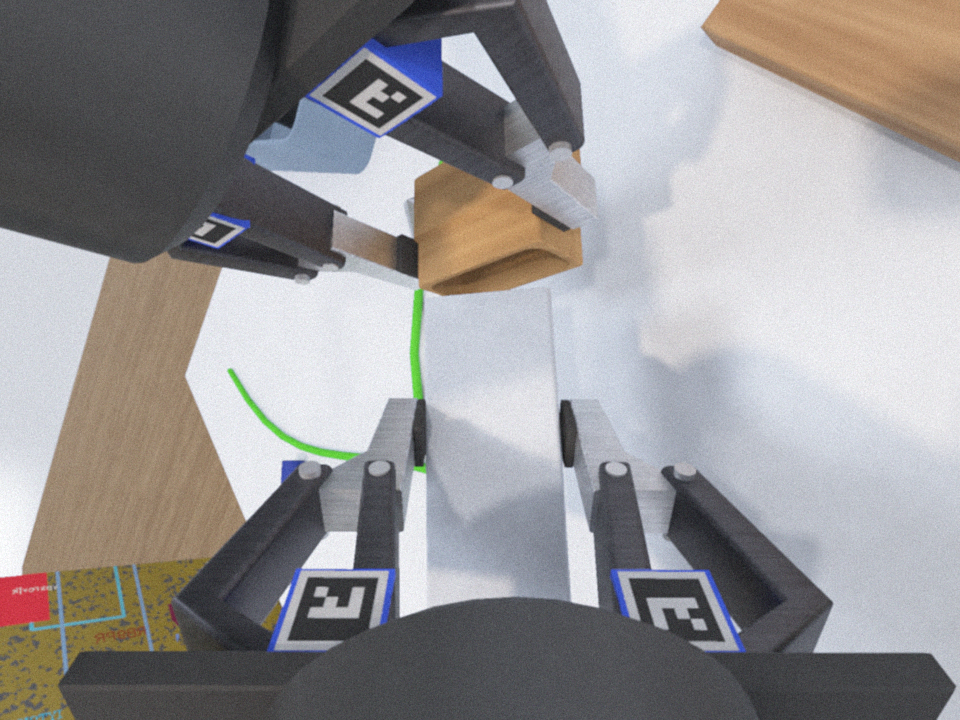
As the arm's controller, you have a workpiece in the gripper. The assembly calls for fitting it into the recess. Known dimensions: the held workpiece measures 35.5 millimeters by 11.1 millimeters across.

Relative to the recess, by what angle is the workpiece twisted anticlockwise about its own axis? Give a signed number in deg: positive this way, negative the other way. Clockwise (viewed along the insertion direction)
-32.3

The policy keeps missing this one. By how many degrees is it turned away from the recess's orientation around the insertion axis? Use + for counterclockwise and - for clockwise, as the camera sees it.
-32.3°

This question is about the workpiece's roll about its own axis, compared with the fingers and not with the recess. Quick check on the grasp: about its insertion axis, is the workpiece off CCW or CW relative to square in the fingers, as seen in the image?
CCW

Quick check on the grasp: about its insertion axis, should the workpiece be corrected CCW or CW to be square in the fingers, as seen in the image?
CW

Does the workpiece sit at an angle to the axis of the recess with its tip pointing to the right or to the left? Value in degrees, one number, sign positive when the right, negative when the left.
-0.5

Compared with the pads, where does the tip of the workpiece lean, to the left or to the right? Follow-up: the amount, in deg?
left, 2.0 deg

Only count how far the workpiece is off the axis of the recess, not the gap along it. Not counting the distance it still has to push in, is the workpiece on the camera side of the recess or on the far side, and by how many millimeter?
On the camera side, 4.0 mm.

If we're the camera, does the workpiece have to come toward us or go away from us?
away from us
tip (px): (488, 299)
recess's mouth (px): (497, 277)
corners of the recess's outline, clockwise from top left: (425, 287), (537, 244), (575, 265), (466, 302)
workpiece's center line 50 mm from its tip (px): (495, 477)
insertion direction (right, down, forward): [-0.02, -0.97, 0.25]
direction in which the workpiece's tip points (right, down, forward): [-0.03, -0.97, 0.25]
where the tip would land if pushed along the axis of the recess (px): (487, 272)
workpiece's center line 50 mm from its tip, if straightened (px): (493, 477)
